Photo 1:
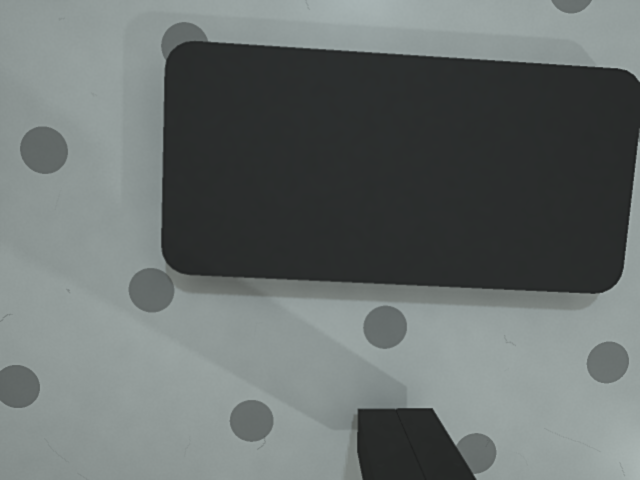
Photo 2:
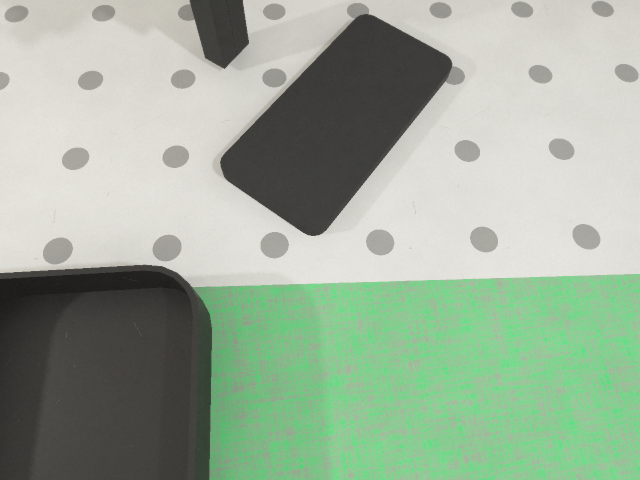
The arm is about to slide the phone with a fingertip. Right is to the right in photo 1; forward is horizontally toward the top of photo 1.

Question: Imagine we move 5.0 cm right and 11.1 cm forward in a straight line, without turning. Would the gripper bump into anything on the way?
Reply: Yes
